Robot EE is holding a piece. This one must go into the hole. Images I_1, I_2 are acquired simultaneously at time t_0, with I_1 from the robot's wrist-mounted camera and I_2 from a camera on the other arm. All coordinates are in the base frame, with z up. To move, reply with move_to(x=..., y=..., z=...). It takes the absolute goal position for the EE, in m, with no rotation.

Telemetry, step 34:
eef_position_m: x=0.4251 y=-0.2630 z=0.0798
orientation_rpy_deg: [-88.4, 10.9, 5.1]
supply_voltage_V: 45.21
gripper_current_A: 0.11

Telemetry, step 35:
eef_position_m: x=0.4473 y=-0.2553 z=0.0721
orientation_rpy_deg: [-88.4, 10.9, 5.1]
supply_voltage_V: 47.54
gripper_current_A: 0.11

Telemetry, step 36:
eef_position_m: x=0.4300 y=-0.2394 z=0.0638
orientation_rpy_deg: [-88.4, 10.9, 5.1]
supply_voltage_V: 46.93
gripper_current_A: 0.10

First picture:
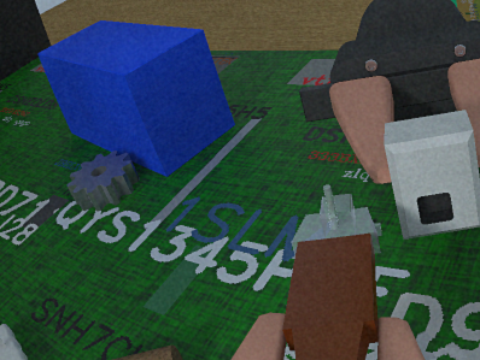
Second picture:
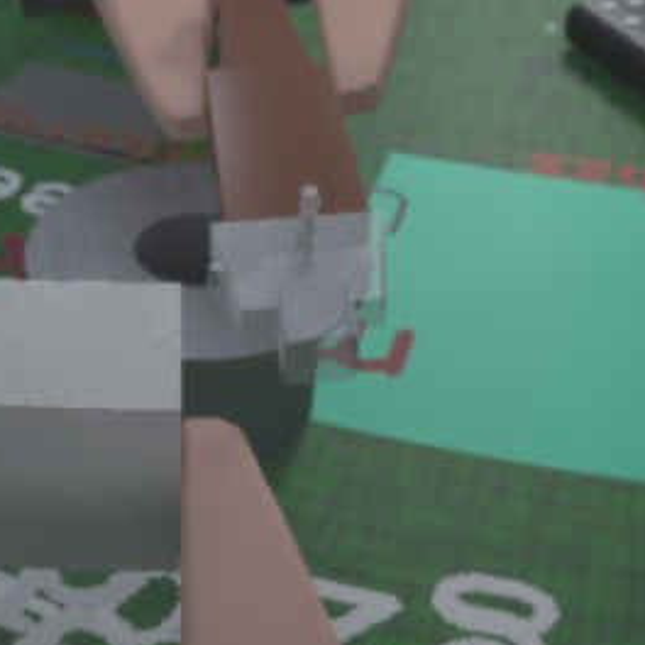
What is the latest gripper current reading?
0.10 A

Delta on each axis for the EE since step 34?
x=0.0049 y=0.0236 z=-0.0160

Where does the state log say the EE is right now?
x=0.4300 y=-0.2394 z=0.0638
